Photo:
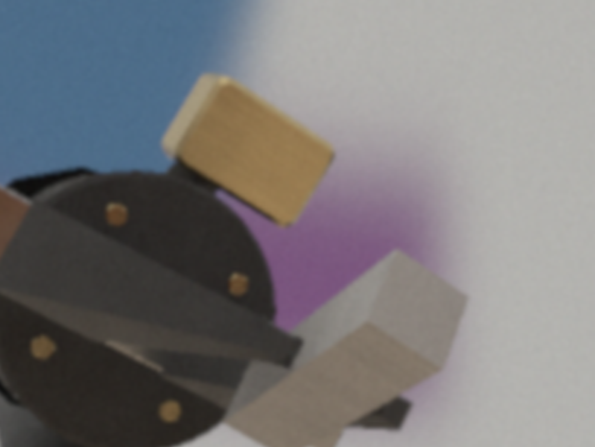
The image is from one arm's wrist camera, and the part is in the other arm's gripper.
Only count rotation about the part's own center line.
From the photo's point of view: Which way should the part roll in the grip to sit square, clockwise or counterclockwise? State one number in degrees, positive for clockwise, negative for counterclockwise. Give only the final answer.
-6
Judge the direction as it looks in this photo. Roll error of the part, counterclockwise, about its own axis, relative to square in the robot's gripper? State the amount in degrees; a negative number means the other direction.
-6
